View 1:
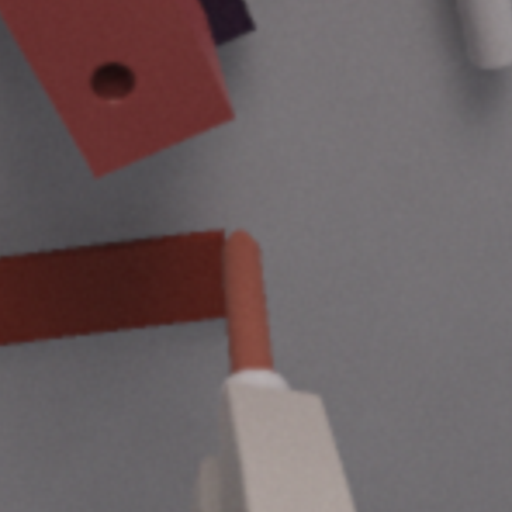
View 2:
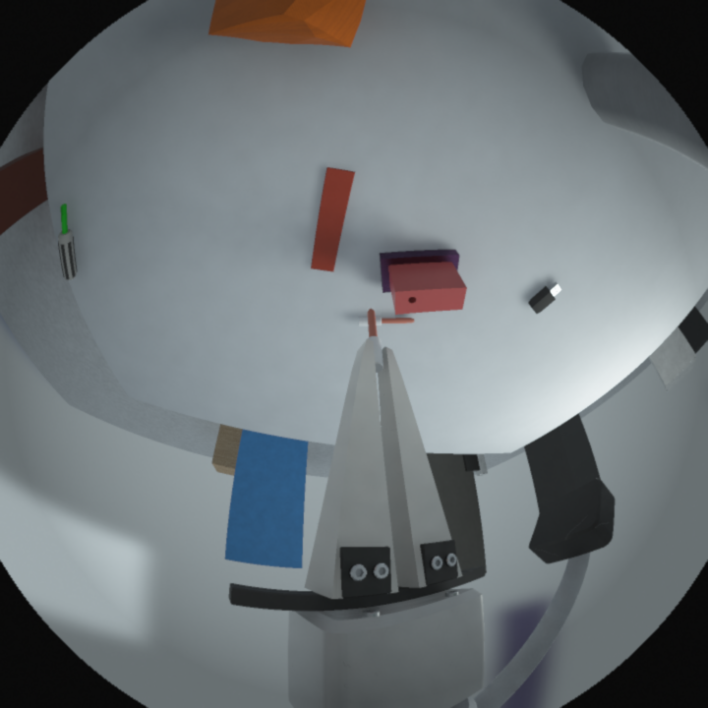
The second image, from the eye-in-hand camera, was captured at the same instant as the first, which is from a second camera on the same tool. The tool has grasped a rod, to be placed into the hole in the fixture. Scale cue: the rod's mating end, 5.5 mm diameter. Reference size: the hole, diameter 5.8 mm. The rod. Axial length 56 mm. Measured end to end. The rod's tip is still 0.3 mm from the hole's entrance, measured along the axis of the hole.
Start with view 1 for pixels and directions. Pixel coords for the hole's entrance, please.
x=112, y=83
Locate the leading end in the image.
x=239, y=237
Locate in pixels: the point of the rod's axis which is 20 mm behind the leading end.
x=247, y=325
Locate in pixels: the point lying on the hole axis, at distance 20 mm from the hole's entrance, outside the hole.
x=122, y=157
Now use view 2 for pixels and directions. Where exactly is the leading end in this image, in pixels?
x=370, y=309
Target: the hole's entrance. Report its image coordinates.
x=412, y=300
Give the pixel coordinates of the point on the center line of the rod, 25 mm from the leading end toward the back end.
x=372, y=332
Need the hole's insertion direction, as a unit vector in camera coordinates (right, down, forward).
[-0.01, -0.76, 0.64]
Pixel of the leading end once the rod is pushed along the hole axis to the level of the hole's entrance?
x=370, y=309
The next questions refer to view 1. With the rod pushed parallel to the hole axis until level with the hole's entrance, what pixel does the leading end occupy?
x=239, y=236
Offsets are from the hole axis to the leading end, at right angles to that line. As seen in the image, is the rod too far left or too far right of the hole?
Too far right
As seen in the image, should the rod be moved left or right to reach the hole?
Left
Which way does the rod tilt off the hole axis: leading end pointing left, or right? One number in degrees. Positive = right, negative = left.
4.7
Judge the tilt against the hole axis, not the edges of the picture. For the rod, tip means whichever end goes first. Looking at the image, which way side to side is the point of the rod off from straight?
Right
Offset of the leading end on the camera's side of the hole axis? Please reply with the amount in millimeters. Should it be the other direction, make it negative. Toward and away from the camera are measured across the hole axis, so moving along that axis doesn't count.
-28
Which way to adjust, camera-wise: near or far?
Near.
